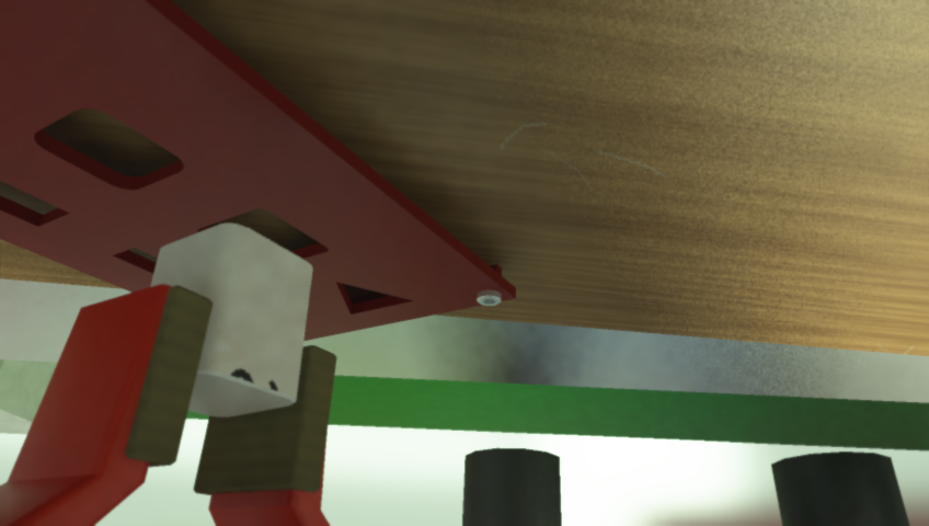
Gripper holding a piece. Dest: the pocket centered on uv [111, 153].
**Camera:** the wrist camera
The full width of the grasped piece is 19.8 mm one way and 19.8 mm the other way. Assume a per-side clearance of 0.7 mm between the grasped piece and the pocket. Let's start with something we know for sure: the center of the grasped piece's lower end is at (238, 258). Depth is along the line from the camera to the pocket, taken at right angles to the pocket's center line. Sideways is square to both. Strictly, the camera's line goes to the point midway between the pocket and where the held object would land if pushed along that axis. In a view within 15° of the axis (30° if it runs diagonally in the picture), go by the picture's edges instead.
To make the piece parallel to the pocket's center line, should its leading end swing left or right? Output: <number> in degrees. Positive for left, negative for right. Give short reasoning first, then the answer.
Leading end at (238, 258)
20 mm back along its center line: (217, 371)
If it were straight, that would be at (214, 371)
The difference has a component of 2.8 px right
At about 6.72 px/mm, that's 2.8 / 6.72 = 0.4 mm
Its tail end leans asin(0.4 / 20) = 1° that way, so its leading end points left
=> -1
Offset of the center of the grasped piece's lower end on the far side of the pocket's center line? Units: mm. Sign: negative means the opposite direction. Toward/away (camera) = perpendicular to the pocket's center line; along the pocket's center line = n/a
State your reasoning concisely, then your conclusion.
Leading end at (238, 258), pocket at (111, 153)
Gap along the axis ≈ 23.2 mm
Pushed straight in, it lands at (263, 149)
Its miss has a component of 48.4 px towards the camera
Scale that way ≈ 2.83 px/mm
Offset = 48.4 / 2.83 = 17.1 mm
=> -17.1
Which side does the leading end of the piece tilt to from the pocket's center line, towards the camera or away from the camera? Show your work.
If it were straight, the piece would be seen about 65° from end-on
It's seen about 64° from end-on
Its tail end leans 65 - 64 = 1° towards the camera, so its leading end points away from the camera
=> away
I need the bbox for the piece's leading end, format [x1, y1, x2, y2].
[154, 218, 318, 291]
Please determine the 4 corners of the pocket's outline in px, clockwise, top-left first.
(24, 138), (90, 102), (193, 166), (127, 193)
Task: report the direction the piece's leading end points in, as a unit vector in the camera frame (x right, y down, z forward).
[0.00, -0.88, 0.47]
